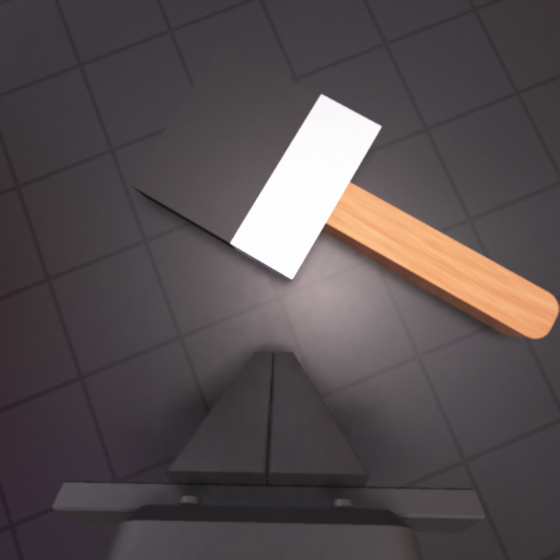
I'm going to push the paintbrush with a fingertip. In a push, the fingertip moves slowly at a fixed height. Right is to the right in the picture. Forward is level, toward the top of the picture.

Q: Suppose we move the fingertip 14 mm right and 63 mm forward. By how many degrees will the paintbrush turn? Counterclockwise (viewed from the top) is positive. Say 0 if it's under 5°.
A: 0
